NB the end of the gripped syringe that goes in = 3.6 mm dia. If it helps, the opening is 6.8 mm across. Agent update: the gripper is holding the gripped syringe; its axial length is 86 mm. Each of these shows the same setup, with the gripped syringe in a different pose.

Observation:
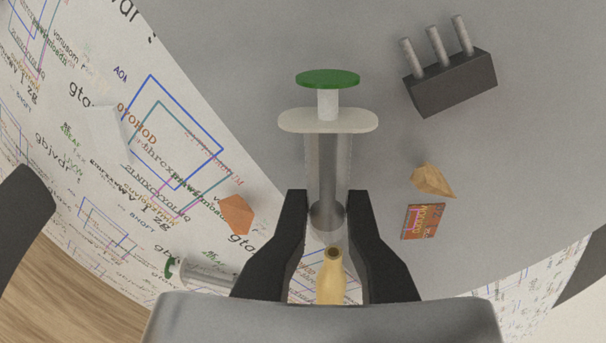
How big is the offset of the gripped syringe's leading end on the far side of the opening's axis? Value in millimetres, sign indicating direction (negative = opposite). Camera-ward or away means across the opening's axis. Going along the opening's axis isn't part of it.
-2.1

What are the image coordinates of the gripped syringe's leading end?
(326,244)

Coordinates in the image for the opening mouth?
(333,252)

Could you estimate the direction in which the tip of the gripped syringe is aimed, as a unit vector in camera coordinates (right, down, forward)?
[0.04, 0.78, 0.62]

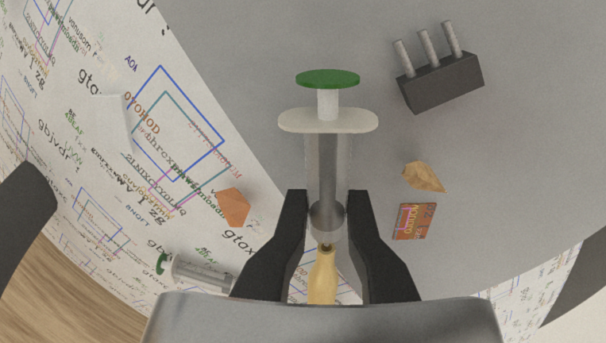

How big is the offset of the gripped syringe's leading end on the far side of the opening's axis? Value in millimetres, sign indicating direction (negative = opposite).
-6.0

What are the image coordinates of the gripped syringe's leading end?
(326,244)

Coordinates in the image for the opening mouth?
(326,247)

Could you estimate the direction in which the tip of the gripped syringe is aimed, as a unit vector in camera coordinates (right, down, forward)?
[0.04, 0.78, 0.62]

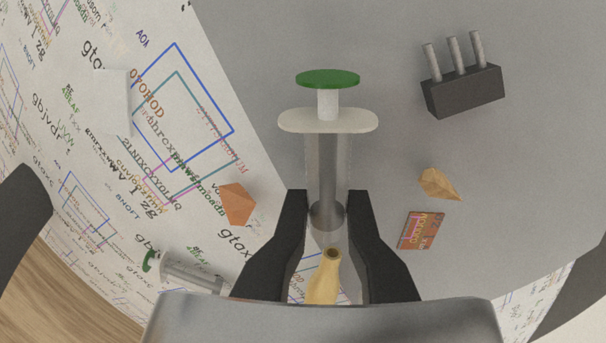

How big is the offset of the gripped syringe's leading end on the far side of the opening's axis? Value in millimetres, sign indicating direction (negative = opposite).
0.0

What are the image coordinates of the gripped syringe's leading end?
(326,244)

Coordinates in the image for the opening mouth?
(332,252)

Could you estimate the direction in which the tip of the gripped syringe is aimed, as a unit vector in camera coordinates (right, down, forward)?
[0.04, 0.78, 0.62]

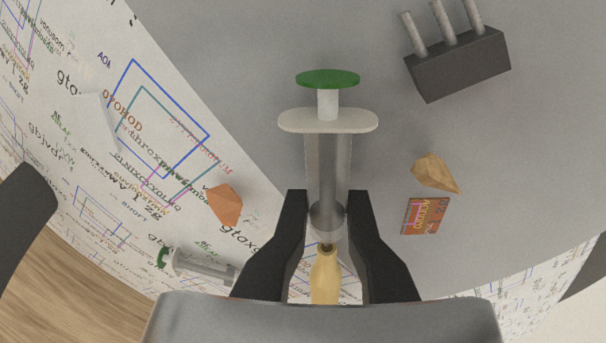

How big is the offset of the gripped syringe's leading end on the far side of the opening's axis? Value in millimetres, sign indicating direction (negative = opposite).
1.6

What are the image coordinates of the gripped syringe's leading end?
(326,244)

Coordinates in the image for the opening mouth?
(326,247)

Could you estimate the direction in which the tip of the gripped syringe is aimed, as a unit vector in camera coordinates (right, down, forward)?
[0.04, 0.78, 0.62]

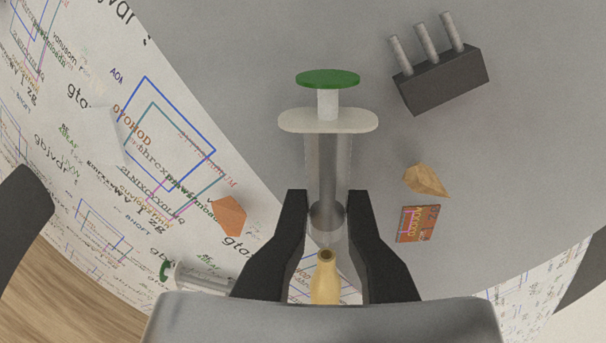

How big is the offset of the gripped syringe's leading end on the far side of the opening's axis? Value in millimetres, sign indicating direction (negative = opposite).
0.0

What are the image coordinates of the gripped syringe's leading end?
(326,244)

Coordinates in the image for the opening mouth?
(326,254)

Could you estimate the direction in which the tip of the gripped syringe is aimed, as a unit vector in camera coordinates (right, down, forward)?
[0.04, 0.78, 0.62]

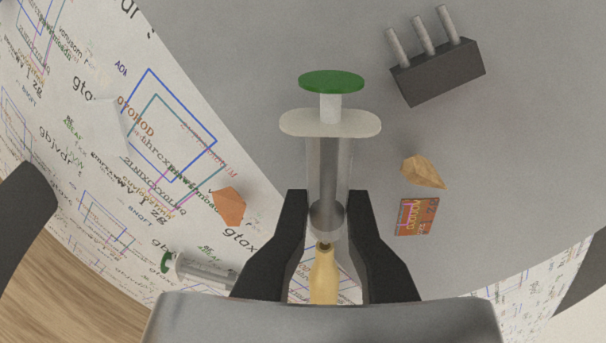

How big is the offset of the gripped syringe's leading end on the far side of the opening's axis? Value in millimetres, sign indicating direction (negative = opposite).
-3.1

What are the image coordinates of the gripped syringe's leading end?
(325,242)

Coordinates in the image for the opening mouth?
(324,245)

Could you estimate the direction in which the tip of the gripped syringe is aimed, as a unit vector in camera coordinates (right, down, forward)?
[0.02, 0.75, 0.66]

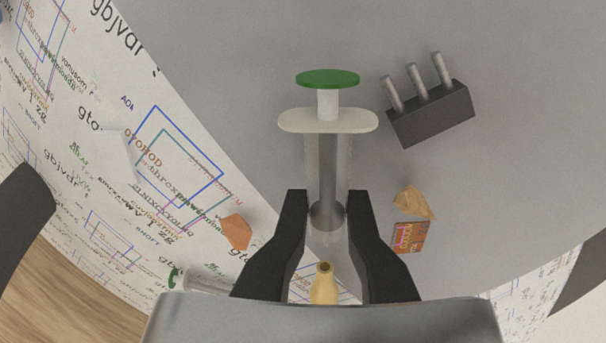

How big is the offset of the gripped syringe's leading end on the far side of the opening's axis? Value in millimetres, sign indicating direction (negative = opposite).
-3.0

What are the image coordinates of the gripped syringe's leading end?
(326,244)

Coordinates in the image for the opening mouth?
(324,266)

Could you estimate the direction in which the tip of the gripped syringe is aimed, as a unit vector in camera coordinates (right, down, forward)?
[0.04, 0.78, 0.62]

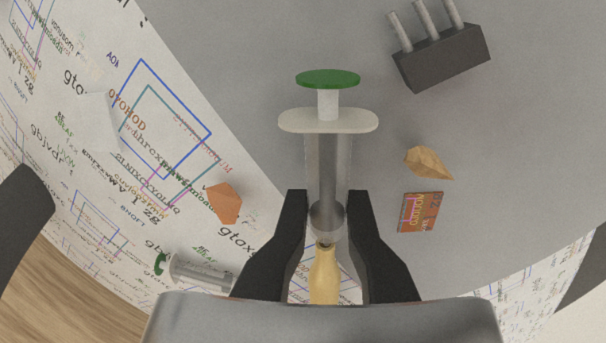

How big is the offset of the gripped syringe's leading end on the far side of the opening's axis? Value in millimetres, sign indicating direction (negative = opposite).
-1.0

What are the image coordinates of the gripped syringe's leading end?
(326,244)

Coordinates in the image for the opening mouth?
(325,242)

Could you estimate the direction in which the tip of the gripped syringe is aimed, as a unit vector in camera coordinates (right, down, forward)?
[0.03, 0.78, 0.62]
